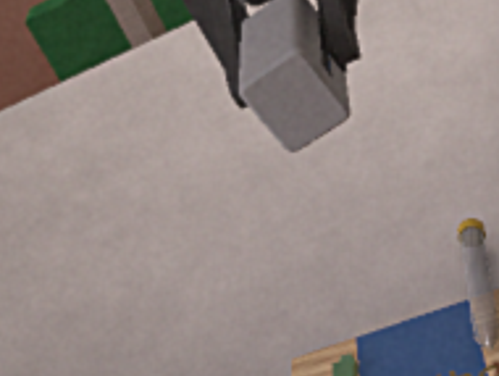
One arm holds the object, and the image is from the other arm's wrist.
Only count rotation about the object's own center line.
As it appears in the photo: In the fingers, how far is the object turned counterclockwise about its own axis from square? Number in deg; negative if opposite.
10
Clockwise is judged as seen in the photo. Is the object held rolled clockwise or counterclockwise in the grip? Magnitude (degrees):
10° counterclockwise
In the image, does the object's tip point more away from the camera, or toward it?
toward
